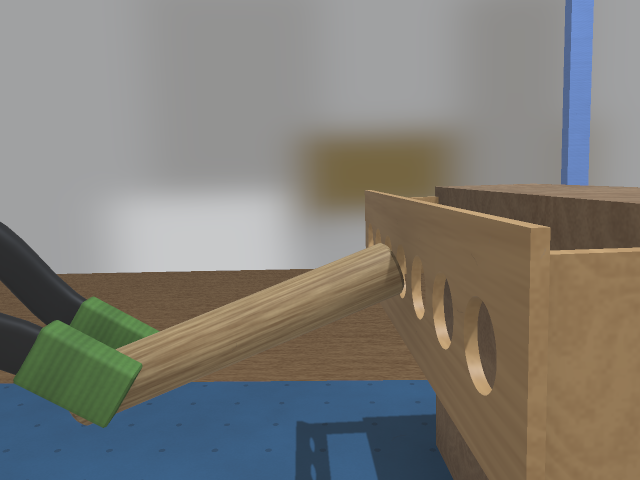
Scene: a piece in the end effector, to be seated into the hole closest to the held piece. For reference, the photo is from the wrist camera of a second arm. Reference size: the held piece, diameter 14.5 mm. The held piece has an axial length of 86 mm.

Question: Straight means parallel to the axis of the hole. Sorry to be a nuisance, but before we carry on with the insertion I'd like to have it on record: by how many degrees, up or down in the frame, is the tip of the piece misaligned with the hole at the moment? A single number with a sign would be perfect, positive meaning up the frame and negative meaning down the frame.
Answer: +20°
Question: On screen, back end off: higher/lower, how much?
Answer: Lower, 20°
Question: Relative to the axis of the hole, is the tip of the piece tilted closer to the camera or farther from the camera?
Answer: farther
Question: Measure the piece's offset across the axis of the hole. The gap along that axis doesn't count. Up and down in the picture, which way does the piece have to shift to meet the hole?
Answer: Down
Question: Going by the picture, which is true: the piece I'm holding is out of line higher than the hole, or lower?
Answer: higher
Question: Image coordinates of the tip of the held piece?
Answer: [393, 266]
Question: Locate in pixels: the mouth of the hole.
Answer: [401, 270]
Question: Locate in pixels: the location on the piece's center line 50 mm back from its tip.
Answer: [215, 340]
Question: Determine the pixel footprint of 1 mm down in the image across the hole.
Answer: 3.7
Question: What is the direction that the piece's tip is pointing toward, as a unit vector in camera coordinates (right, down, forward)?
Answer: [0.92, -0.36, 0.15]
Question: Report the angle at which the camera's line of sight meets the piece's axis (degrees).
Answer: 75°
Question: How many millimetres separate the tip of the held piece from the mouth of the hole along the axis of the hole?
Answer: 2 mm
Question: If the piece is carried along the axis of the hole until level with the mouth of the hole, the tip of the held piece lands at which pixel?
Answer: [402, 266]
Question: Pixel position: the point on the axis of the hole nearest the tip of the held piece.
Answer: [392, 271]
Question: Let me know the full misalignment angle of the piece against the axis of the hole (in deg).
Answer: 21°
